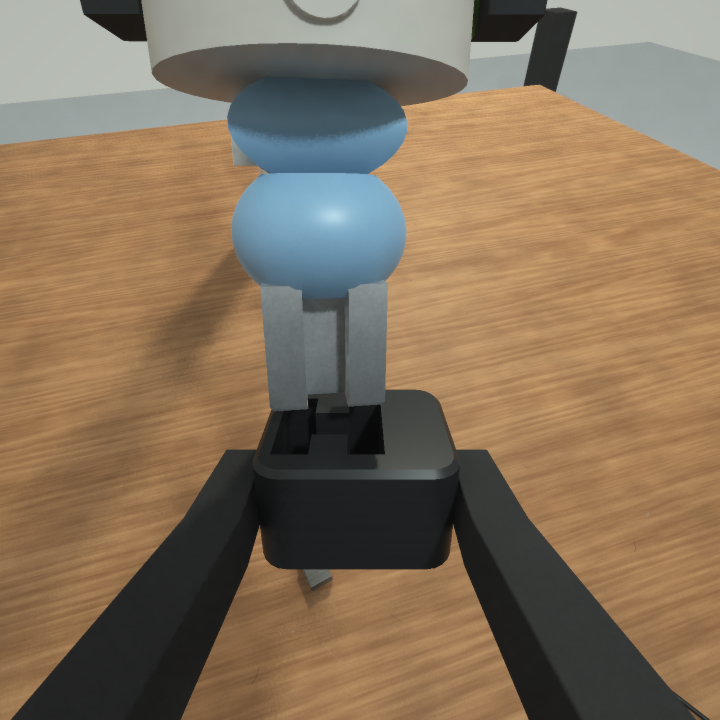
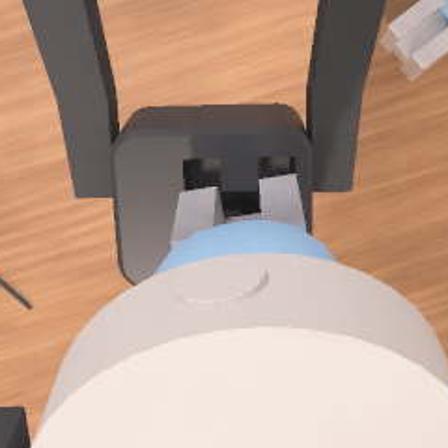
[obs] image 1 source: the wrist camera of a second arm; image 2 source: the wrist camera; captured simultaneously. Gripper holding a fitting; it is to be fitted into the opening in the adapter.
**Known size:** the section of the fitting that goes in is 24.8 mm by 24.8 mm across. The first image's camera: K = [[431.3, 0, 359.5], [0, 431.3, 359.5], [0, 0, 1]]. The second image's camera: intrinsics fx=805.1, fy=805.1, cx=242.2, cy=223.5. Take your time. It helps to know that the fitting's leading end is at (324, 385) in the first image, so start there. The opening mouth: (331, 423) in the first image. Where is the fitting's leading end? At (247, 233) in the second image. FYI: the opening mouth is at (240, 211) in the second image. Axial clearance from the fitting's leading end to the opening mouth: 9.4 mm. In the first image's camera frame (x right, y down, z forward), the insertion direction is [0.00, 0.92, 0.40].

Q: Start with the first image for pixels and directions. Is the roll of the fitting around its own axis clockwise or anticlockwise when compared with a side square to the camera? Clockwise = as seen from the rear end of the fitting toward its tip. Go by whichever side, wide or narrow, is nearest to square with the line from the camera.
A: Anticlockwise

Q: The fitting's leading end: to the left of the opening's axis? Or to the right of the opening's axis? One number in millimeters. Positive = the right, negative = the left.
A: -1.2

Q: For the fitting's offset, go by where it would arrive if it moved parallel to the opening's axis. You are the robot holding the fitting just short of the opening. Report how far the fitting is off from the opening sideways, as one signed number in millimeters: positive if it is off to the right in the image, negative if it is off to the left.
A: -1.2 mm
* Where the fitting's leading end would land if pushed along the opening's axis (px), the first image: (326, 419)
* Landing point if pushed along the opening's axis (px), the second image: (246, 219)

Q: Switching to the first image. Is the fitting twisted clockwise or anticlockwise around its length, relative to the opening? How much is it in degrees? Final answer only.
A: 8° anticlockwise

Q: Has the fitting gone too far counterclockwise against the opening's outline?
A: Yes
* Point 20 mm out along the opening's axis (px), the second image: (240, 242)

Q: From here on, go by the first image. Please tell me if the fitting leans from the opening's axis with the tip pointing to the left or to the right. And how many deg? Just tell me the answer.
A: 0°

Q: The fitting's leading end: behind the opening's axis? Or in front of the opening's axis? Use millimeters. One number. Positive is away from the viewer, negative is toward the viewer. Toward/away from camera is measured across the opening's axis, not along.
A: 2.1
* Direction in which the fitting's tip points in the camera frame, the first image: [0.00, 0.94, 0.35]

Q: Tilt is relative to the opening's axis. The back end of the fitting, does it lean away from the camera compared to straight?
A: Yes

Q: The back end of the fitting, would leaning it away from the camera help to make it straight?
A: No
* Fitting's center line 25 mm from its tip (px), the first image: (321, 283)
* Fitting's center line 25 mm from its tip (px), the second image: (248, 285)
